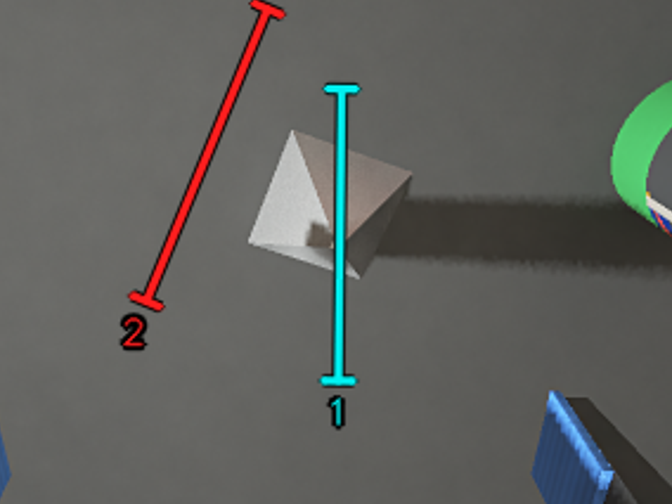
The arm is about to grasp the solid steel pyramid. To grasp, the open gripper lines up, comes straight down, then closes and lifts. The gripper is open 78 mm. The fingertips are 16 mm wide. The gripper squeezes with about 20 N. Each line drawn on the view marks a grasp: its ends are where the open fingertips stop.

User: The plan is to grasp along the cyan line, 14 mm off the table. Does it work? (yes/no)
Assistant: no
